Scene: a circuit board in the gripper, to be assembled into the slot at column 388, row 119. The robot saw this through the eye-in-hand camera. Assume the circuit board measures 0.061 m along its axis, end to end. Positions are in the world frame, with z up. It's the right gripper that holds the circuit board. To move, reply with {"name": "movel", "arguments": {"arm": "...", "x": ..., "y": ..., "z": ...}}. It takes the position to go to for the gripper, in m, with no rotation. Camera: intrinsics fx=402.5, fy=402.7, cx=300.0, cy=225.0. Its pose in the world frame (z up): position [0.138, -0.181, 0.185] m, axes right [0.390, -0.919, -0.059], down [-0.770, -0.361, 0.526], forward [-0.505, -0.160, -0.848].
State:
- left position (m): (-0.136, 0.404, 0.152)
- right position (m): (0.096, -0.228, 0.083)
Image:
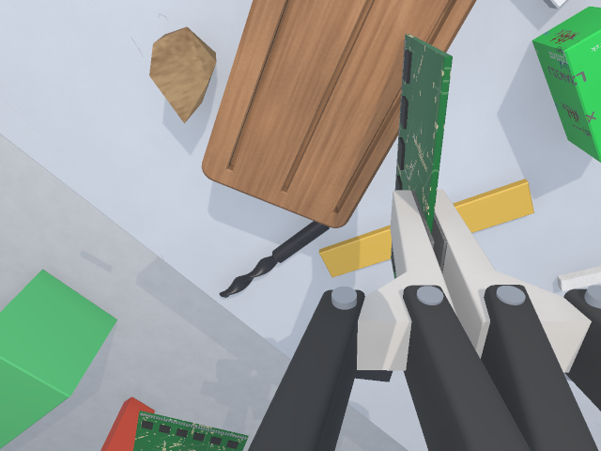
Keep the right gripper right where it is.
{"name": "movel", "arguments": {"arm": "right", "x": 0.096, "y": -0.228, "z": 0.083}}

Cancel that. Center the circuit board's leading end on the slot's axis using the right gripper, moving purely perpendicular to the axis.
{"name": "movel", "arguments": {"arm": "right", "x": 0.108, "y": -0.217, "z": 0.083}}
